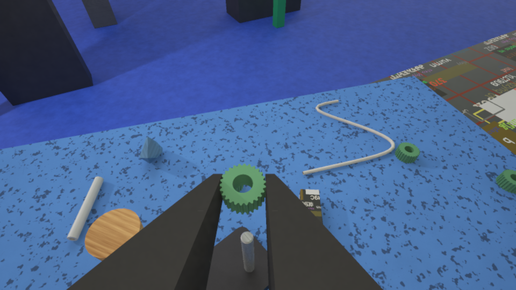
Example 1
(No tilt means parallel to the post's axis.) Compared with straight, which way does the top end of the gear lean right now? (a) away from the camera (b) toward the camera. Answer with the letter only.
b

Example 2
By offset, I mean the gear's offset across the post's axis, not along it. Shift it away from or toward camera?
Toward
